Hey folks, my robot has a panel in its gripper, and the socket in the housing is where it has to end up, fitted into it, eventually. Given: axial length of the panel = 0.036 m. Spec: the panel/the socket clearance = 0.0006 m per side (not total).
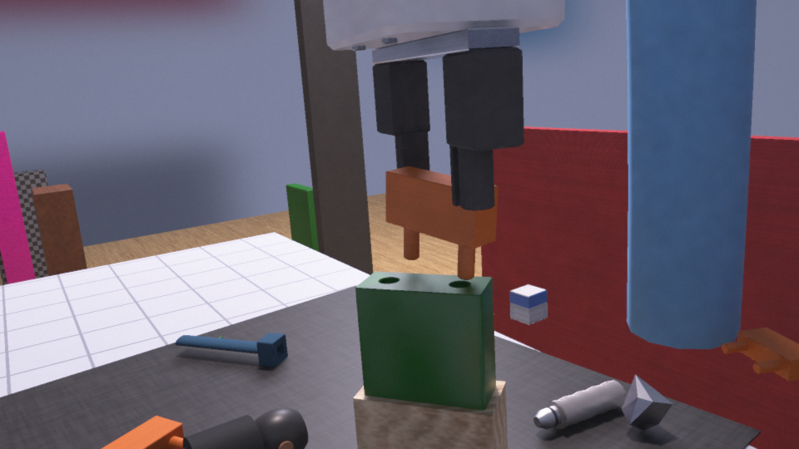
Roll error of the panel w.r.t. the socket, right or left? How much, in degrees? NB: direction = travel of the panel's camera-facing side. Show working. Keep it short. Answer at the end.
Across its lower end, its midline runs from [405, 256] to [472, 279]
Matched to the socket, that would run from [396, 261] to [481, 273]
So it's rolled about 25° left
=> 25 degrees left
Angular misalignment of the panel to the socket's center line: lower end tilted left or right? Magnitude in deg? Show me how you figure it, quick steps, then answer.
Lower end at [437, 267]
30 mm back along its center line: [439, 192]
If it were straight, that would be at [433, 191]
The difference has a component of 5.5 px right
At about 2.68 px/mm, that's 5.5 / 2.68 = 2.1 mm
Its back end leans asin(2.1 / 30) = 4° that way, so its lower end points left
=> 4 degrees left
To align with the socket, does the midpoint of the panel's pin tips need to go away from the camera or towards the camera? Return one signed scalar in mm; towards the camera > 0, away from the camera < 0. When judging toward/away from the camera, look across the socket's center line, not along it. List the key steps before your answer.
Lower end at [437, 267], socket at [423, 282]
Gap along the axis ≈ 3.3 mm
Pushed straight in, it lands at [437, 275]
Its miss has a component of 6.0 px away from the camera
Scale that way ≈ 0.82 px/mm
Offset = 6.0 / 0.82 = 7.3 mm
=> 7.3
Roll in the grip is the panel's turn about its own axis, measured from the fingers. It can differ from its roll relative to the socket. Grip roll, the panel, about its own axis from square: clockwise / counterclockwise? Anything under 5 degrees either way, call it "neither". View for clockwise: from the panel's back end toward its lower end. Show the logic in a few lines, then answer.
Across its lower end, its midline runs from [405, 256] to [472, 279]
Square in the fingers, that would run from [420, 252] to [456, 283]
So it's rolled about 25° counterclockwise
=> Counterclockwise
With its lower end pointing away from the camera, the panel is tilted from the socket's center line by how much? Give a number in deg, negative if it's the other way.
5
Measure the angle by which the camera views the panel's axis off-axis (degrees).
68
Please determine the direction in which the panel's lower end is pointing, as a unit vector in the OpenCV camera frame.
[0.00, 0.95, 0.31]
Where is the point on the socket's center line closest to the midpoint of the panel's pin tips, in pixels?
[423, 273]
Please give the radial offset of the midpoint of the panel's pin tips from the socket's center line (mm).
9.2
